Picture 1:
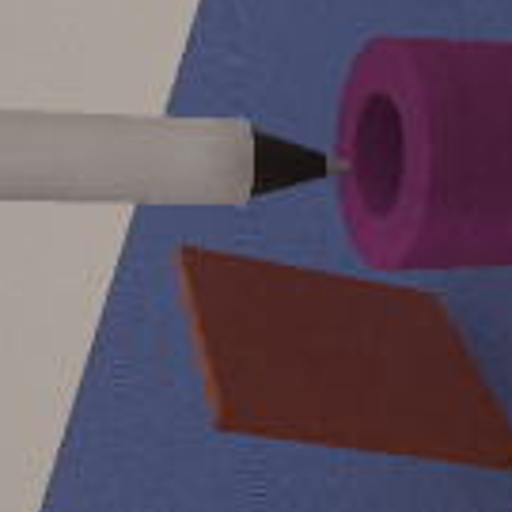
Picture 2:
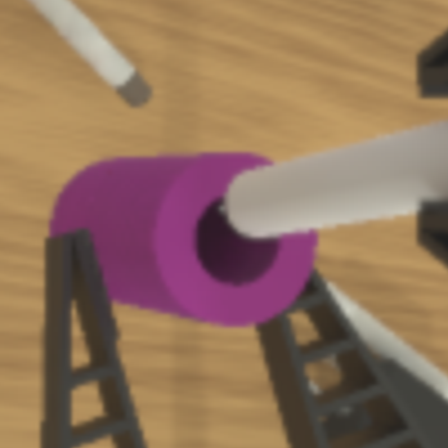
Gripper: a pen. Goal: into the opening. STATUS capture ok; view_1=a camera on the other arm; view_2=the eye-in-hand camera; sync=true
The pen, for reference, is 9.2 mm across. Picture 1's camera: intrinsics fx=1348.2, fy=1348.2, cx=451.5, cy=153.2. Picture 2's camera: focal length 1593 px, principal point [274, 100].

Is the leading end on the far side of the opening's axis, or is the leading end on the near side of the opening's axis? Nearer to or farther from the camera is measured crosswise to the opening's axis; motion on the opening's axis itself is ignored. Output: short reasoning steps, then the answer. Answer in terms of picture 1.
Picture 1: leading end at [348, 166], opening at [378, 153]
Picture 2: leading end at [224, 210], opening at [237, 239]
Let g be the gap along the axis, d the offset away from picture 1's camera, and s the offset downward in picture 1
s ≈ 1.4 mm
In picture 1 it looks 3.3 mm out along the axis: 0.92 g + 0.4 d = 3.3
In picture 2 it looks -3.9 mm across the axis (down is positive): -0.93 d + 0.36 s = -3.9
Solving: g = 1.5 mm, d = 4.7 mm
So: far side

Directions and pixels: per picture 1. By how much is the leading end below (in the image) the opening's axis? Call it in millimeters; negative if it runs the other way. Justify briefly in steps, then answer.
Leading end at [348, 166], opening at [378, 153]
Gap along the axis ≈ 1.5 mm
Pushed straight in, it lands at [361, 166]
Its miss has a component of 12.5 px toward the bottom of the picture
Scale that way ≈ 9.19 px/mm
Offset = 12.5 / 9.19 = 1.4 mm
So: 1.4

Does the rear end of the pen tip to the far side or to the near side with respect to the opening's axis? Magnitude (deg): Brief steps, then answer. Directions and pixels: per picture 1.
If it were straight, the pen would be seen about 67° from end-on
It's seen about 72° from end-on
Its rear end leans 72 - 67 = 5° to the far side, so its leading end points to the near side
So: 5° to the far side

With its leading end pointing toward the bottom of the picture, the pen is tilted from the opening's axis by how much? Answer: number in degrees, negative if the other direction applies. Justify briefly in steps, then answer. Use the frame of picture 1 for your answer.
Leading end at [348, 166]
30 mm back along its center line: [66, 157]
If it were straight, that would be at [70, 167]
The difference has a component of 10.5 px toward the top of the picture
At about 9.93 px/mm, that's 10.5 / 9.93 = 1.1 mm
Its rear end leans asin(1.1 / 30) = 2° that way, so its leading end points toward the bottom of the picture
So: 2

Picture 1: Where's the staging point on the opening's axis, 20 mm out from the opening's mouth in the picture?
[196, 153]

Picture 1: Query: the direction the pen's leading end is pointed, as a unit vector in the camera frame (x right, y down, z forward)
[0.93, 0.03, 0.37]

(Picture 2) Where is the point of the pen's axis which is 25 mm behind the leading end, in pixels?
[297, 195]

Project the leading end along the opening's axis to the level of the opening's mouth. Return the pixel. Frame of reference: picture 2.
[220, 210]
